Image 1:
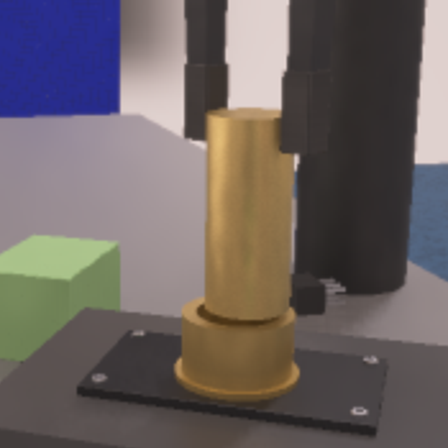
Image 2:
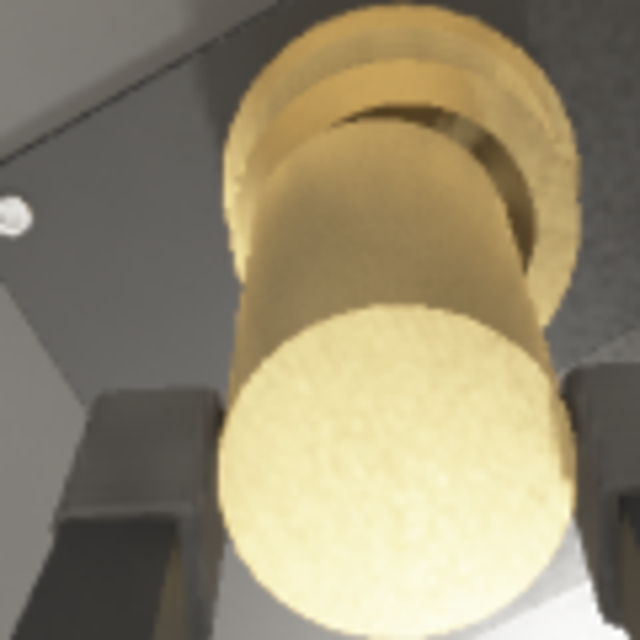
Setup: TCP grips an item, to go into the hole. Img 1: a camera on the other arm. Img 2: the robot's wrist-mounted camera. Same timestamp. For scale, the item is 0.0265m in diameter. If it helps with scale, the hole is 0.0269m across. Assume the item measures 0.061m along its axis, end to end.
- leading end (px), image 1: (246, 305)
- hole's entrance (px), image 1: (238, 311)
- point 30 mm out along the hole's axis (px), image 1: (240, 219)
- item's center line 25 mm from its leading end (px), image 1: (248, 228)
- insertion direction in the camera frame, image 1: [0.00, 0.97, 0.25]
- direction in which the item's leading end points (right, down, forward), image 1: [0.01, 0.97, 0.24]
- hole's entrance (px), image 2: (405, 232)
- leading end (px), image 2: (379, 247)
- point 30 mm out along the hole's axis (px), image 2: (414, 324)
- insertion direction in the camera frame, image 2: [-0.01, -0.34, 0.94]
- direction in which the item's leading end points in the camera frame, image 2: [-0.02, -0.34, 0.94]
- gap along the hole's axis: 3 mm
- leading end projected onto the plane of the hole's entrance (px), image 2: (379, 240)
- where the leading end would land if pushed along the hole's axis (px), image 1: (246, 313)
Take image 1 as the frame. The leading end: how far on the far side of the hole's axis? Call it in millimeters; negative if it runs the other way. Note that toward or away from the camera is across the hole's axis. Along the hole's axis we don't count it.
-1
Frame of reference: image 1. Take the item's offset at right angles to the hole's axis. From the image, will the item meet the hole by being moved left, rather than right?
Yes
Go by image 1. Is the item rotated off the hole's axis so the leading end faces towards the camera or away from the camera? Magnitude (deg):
0 degrees
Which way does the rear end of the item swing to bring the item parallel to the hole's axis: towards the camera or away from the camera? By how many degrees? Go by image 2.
0 degrees
